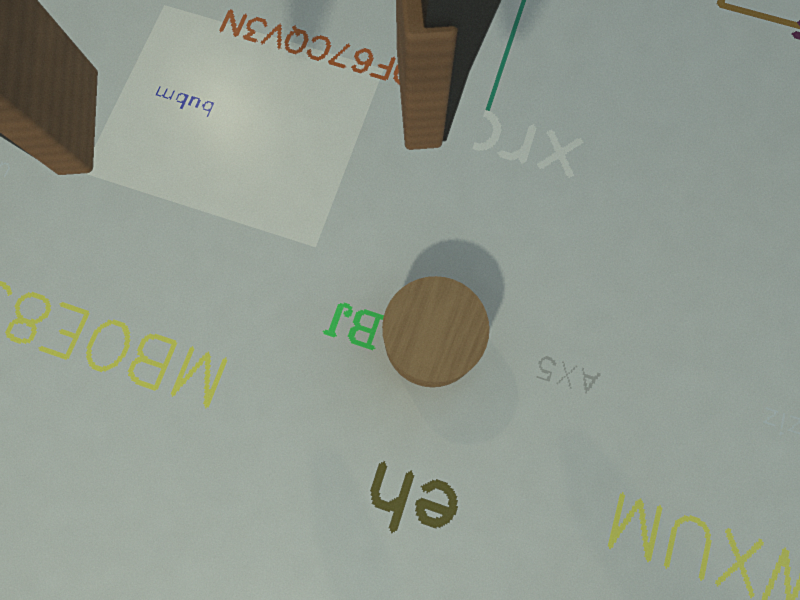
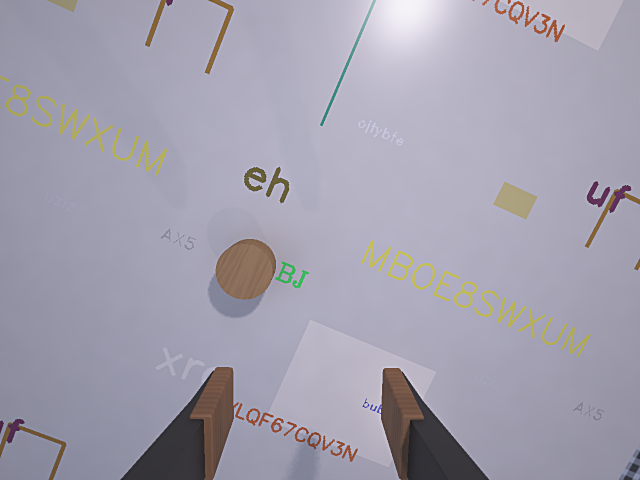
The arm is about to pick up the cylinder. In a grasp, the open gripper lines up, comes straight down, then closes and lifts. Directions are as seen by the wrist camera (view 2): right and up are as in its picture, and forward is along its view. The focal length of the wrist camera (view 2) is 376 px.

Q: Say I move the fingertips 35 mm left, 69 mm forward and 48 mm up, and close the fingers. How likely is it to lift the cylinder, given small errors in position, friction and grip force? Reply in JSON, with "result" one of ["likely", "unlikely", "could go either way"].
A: {"result": "likely"}
